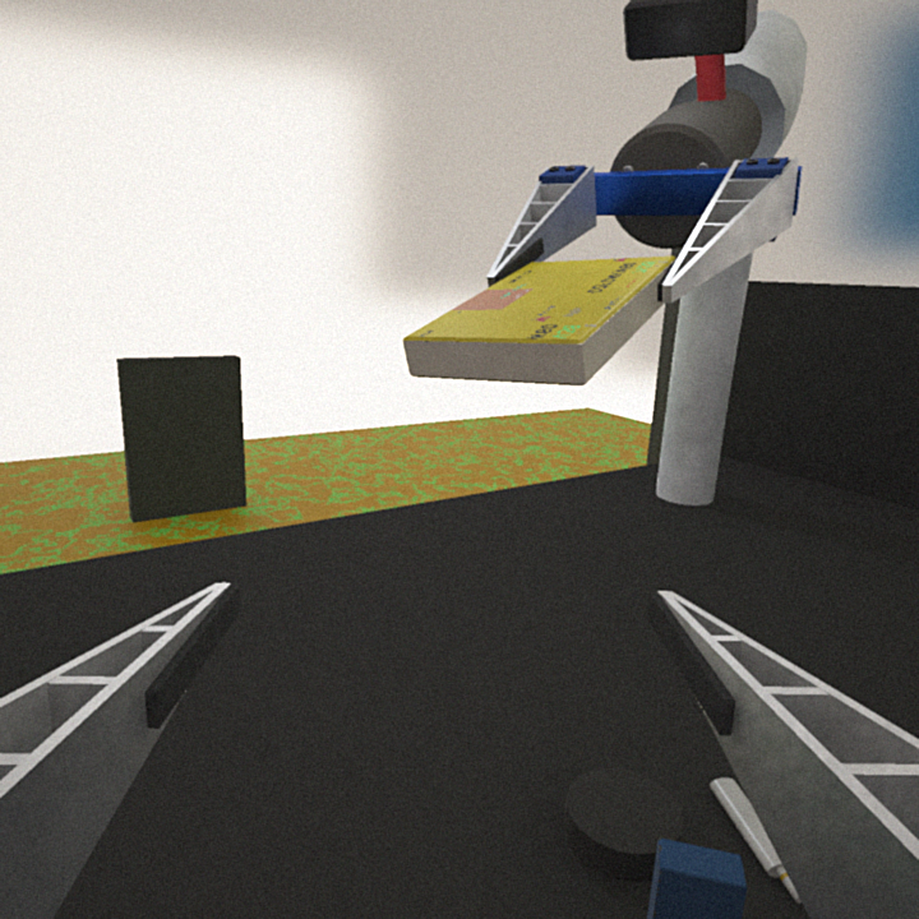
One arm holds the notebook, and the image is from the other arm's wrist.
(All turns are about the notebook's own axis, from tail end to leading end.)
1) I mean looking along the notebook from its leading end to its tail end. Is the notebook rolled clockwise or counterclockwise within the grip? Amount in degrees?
4.2° counterclockwise

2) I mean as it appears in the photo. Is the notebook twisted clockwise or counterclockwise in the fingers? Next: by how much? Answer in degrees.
4.2° counterclockwise

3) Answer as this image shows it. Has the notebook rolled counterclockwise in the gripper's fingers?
yes
